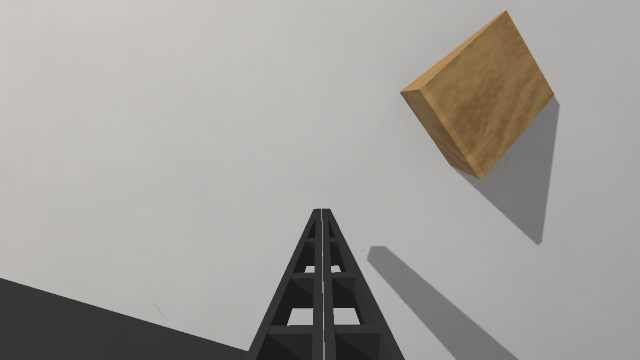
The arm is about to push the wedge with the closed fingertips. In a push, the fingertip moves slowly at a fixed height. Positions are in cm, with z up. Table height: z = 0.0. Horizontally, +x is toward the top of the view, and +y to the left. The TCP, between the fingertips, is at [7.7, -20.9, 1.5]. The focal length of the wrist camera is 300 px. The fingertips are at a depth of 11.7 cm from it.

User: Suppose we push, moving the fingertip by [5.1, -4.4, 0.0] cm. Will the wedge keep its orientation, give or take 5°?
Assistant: No

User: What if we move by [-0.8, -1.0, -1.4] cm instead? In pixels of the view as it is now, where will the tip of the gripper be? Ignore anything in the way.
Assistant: [344, 224]

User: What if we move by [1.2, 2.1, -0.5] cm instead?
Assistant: [268, 184]
